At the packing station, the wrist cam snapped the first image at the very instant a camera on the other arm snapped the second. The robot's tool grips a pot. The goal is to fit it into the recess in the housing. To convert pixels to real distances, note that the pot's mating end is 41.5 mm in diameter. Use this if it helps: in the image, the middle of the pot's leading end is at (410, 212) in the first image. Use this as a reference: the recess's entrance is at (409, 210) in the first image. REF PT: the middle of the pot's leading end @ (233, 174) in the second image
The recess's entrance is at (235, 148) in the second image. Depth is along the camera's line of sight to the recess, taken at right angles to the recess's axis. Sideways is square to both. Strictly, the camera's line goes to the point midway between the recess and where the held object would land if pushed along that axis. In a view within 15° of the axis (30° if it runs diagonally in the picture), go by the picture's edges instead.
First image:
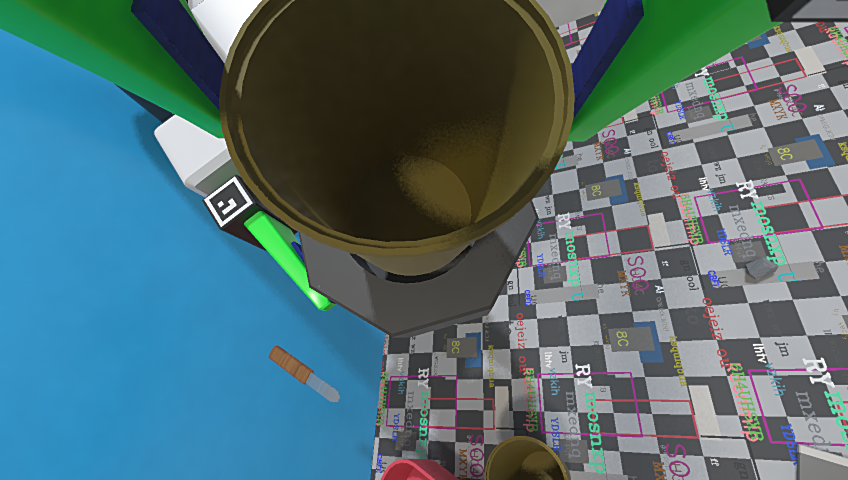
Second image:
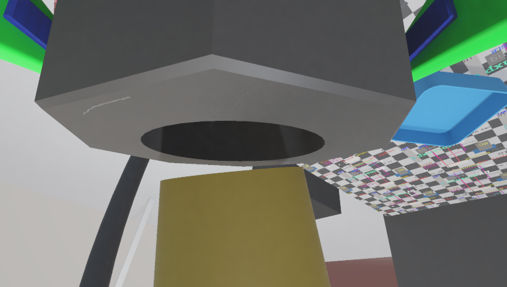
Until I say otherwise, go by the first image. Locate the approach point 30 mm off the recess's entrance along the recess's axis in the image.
(391, 176)
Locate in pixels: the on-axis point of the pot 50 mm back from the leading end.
(402, 136)
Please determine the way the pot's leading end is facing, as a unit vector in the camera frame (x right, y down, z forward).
[0.00, 0.25, 0.97]
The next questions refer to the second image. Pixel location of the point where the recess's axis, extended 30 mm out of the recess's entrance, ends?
(233, 258)
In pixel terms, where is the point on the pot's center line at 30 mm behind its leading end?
(242, 280)
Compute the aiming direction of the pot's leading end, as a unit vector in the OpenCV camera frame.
[-0.10, -0.98, 0.16]
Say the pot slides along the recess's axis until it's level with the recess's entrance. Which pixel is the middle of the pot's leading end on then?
(234, 150)
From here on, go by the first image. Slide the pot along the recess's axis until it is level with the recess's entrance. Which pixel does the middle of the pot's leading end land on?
(413, 219)
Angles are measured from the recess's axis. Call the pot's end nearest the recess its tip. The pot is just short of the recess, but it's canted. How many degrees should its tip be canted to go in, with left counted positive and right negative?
-6°
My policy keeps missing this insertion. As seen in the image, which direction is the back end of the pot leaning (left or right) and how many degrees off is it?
Right, 6 degrees
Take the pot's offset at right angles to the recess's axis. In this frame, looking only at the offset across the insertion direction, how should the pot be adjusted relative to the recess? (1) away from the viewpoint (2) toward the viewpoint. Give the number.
1
